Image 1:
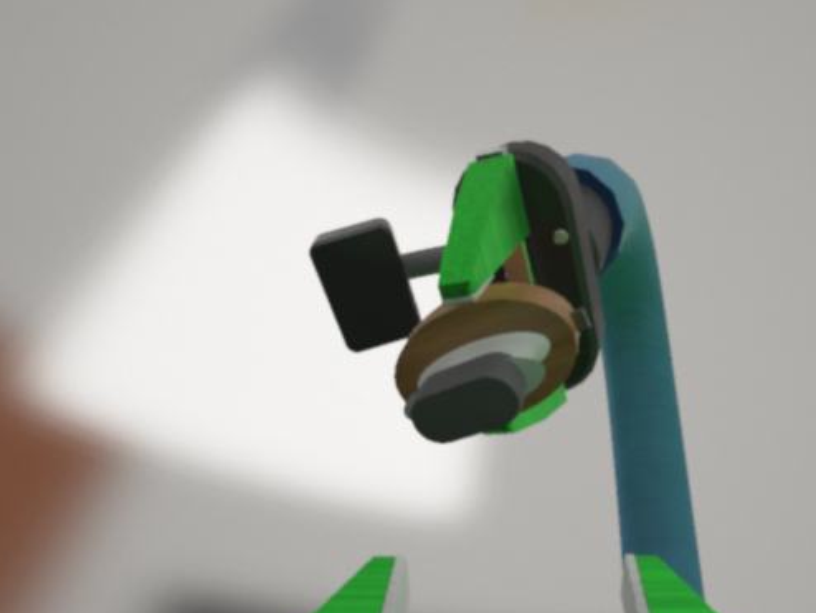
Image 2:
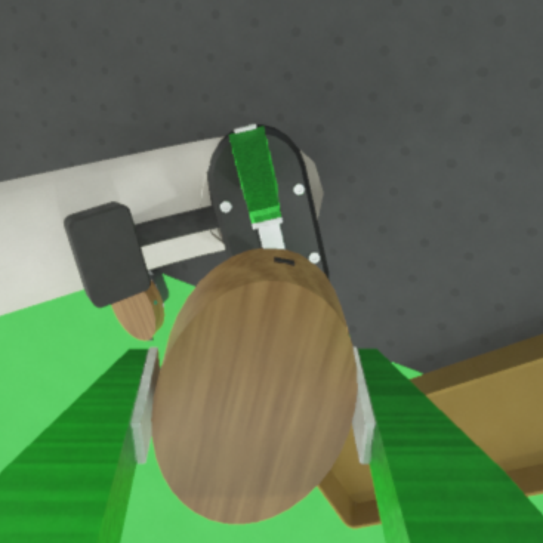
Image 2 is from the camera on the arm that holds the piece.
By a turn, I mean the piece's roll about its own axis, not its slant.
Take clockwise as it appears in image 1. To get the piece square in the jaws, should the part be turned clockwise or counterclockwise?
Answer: clockwise
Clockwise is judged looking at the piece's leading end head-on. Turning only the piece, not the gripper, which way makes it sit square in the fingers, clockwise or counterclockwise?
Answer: clockwise
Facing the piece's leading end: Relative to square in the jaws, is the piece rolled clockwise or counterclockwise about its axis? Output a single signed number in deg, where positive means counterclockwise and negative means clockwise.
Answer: 12
